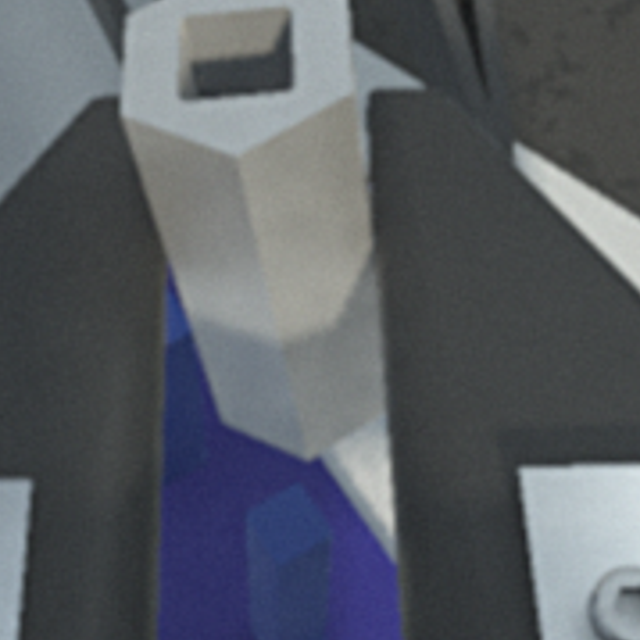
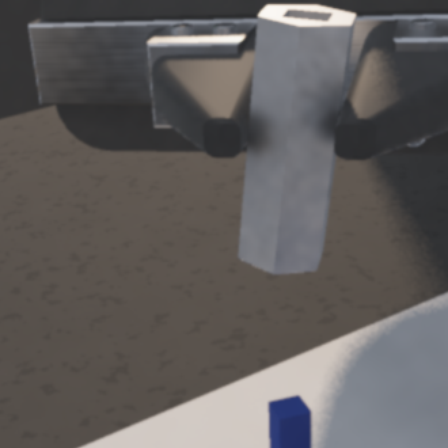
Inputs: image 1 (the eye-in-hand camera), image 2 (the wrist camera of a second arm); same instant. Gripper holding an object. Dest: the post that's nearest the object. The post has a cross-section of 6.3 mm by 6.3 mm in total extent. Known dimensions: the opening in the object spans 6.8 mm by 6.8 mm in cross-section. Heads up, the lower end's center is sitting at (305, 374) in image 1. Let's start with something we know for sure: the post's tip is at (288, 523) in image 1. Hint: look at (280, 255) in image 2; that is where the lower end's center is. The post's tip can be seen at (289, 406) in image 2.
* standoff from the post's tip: 30 mm
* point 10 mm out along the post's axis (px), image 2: (289, 360)

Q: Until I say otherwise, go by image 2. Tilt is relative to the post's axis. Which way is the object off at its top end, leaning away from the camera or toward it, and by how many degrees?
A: Toward the camera, 2°

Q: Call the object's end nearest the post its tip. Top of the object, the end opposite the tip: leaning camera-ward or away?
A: Camera-ward
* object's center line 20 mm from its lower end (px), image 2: (293, 138)
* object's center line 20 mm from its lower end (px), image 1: (274, 231)

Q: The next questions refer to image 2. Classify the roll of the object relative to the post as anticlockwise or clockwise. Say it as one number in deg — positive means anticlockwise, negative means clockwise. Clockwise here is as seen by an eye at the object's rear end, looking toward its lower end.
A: -31

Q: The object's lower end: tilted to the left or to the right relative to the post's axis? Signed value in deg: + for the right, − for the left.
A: -7

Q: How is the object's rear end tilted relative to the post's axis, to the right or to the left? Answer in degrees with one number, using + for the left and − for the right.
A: -7
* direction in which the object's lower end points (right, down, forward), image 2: [-0.04, 0.83, 0.56]
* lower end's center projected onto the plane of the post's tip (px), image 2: (283, 405)
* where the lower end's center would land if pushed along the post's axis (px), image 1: (301, 525)
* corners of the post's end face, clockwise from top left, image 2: (267, 401), (299, 394), (312, 412), (279, 419)
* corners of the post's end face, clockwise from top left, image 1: (243, 513), (299, 481), (334, 533), (278, 567)

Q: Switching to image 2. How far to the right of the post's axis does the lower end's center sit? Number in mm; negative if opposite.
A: -1

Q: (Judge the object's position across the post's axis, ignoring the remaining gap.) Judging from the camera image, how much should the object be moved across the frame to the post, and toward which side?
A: 1 mm toward the right
